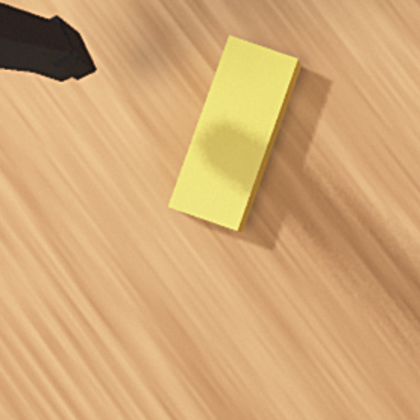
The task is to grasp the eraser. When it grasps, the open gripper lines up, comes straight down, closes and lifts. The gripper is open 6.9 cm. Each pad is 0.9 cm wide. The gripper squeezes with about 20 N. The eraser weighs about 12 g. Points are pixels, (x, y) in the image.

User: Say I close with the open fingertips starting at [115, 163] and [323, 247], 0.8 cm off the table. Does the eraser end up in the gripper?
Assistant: Yes
